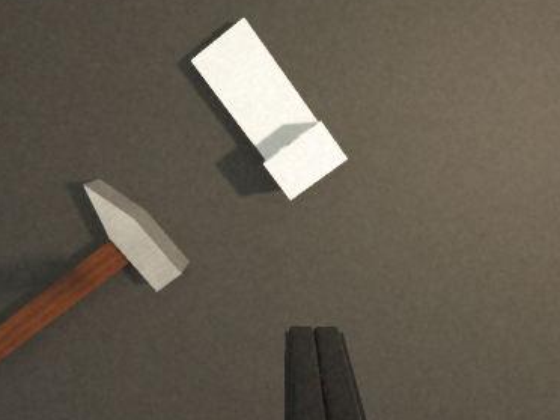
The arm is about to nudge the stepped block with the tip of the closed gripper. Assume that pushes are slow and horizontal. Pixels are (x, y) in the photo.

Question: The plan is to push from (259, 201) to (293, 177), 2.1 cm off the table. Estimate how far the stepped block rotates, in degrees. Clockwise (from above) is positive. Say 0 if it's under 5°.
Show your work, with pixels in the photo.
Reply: In the photo, it goes mostly right.
The center of mass is at (279, 124).
The push's line passes below the center of mass.
Pushing right, below the center of mass, turns it counterclockwise.
Answer: -15
